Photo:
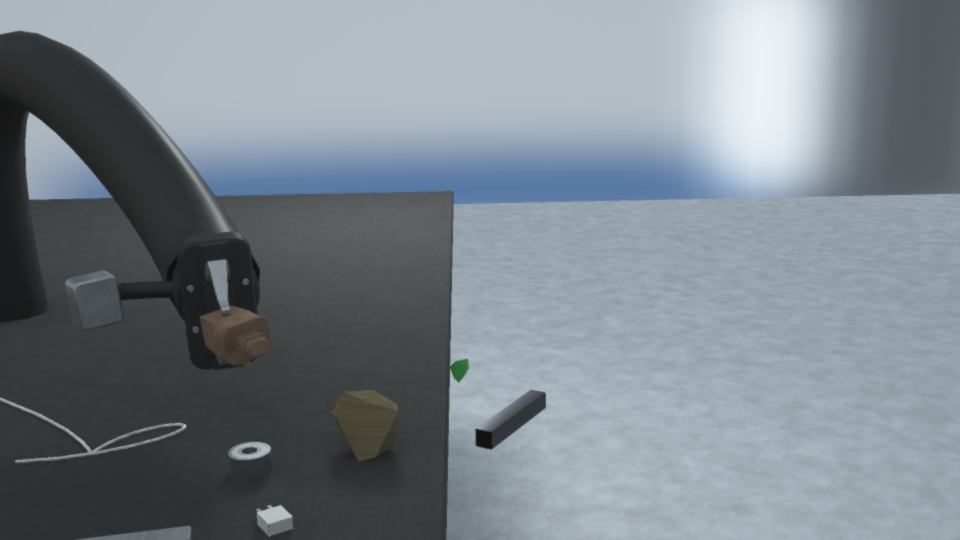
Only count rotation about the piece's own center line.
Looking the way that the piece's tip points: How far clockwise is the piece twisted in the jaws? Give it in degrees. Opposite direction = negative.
+5
